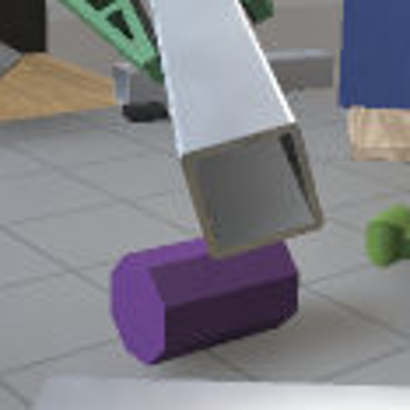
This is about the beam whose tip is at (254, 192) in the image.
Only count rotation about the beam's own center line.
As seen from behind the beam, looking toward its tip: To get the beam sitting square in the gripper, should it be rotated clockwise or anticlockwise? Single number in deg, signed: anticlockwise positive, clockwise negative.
-16

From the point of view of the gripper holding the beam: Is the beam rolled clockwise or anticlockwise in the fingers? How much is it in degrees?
16° anticlockwise

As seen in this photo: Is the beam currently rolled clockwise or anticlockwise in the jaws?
Clockwise

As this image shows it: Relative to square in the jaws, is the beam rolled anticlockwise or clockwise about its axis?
Clockwise
